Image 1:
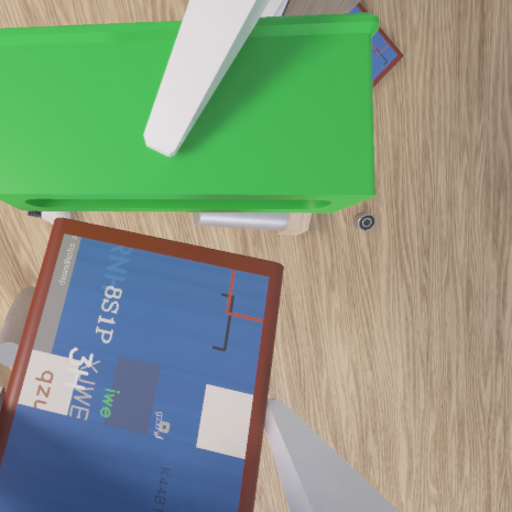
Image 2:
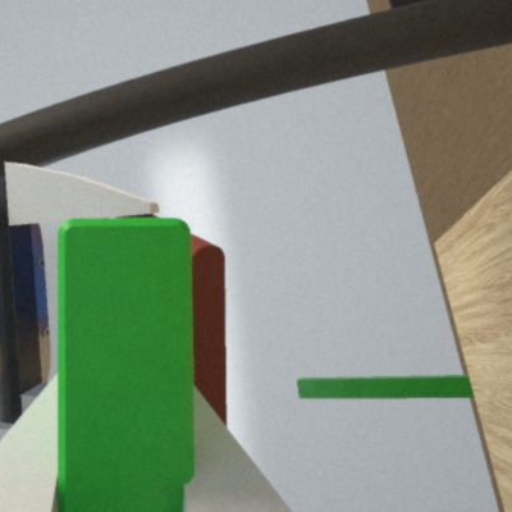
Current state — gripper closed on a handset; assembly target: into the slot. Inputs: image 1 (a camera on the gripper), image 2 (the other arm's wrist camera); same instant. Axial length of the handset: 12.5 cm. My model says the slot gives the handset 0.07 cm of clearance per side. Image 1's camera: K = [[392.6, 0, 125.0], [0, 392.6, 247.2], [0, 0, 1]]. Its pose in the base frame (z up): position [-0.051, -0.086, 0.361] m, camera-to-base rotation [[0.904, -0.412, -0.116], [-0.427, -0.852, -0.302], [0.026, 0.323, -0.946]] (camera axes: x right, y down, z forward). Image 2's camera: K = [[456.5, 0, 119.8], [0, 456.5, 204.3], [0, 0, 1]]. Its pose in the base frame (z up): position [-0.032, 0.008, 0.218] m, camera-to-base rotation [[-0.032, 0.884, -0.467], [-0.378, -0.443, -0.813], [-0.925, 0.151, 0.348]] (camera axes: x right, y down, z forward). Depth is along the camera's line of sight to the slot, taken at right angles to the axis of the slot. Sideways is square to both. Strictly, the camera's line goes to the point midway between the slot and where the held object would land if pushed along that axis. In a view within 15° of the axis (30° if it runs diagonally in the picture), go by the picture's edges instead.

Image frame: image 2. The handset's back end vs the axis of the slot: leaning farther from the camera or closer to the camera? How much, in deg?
13.8° closer

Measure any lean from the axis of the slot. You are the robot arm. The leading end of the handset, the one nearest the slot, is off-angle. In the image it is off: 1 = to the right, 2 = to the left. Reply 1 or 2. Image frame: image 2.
1

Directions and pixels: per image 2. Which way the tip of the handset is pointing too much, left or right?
It points too much to the right.

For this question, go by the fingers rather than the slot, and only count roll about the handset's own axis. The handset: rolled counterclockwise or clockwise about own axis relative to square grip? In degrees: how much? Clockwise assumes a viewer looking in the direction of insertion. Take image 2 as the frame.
0.3° clockwise

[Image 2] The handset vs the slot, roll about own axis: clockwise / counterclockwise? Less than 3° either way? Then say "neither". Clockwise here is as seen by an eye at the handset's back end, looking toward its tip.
clockwise

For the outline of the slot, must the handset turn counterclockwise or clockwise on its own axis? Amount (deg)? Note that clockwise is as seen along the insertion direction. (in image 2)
3.6° counterclockwise
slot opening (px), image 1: [171, 204]
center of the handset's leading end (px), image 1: [166, 243]
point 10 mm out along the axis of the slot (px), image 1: [171, 245]
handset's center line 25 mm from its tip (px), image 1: [150, 324]
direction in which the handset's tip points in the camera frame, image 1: [0.22, -0.94, 0.25]
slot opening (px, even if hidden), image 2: [118, 382]
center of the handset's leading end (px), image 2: [210, 367]
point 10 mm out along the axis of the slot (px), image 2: [116, 370]
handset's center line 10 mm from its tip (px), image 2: [197, 352]
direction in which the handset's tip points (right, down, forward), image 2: [0.23, 0.13, -0.96]
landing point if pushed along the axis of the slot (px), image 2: [217, 375]
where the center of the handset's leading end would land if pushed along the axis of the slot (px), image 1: [166, 220]

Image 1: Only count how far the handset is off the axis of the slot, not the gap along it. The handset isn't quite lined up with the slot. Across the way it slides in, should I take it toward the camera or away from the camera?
toward

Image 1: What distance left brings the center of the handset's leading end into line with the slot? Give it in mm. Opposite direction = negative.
-1.3

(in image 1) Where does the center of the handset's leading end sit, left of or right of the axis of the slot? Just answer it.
left
